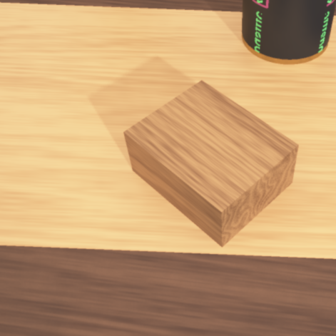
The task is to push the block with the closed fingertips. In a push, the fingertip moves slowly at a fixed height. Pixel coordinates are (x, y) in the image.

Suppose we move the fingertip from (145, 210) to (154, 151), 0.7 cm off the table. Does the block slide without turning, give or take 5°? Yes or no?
No
